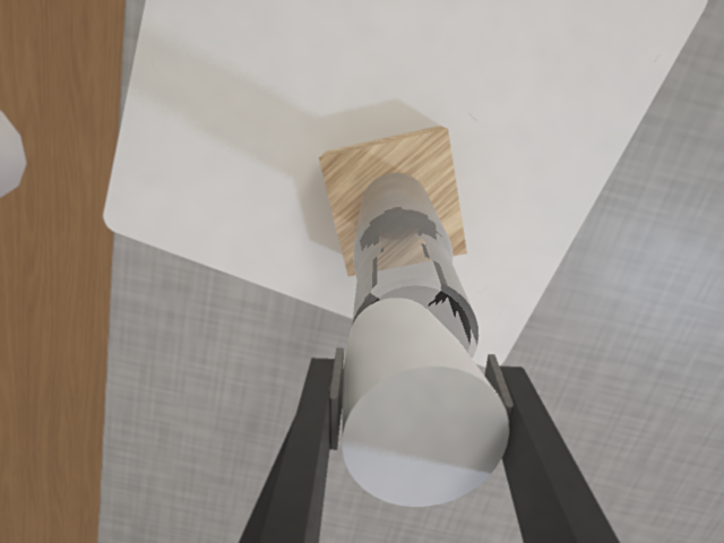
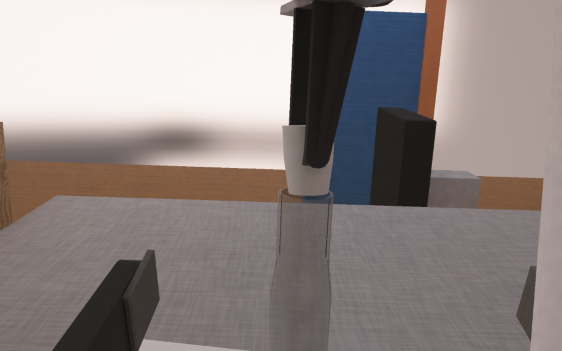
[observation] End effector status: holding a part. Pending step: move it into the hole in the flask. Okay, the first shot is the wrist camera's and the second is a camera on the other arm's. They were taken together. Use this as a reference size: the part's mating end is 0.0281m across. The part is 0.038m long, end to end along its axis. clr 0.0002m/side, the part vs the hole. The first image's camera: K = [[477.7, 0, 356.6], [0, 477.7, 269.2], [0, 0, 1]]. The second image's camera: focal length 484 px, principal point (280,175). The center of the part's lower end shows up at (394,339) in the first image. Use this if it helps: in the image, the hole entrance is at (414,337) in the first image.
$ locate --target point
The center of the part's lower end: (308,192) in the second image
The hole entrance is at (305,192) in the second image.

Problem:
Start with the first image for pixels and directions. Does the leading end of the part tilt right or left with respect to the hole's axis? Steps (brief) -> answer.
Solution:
Leading end at (394,339)
30 mm back along its center line: (417,411)
If it were straight, that would be at (398,414)
The difference has a component of 18.5 px right
At about 5.21 px/mm, that's 18.5 / 5.21 = 3.6 mm
Its rear end leans asin(3.6 / 30) = 7° that way, so its leading end points left
=> left
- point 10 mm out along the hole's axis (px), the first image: (417,357)
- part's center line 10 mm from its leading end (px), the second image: (308,175)
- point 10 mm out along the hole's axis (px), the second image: (306,176)
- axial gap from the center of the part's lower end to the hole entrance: 1.5 mm
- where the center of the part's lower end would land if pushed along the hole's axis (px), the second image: (308,195)
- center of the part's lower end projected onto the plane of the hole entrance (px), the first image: (393,336)
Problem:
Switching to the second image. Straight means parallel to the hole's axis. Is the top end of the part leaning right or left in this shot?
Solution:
Left.
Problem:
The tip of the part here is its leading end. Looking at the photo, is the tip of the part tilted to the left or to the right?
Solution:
To the right.
